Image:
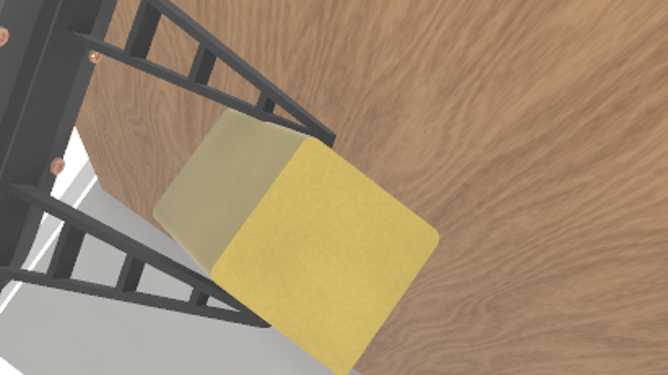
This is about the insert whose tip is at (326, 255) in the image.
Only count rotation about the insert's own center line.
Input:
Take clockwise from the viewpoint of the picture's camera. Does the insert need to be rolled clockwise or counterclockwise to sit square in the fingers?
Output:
Counterclockwise
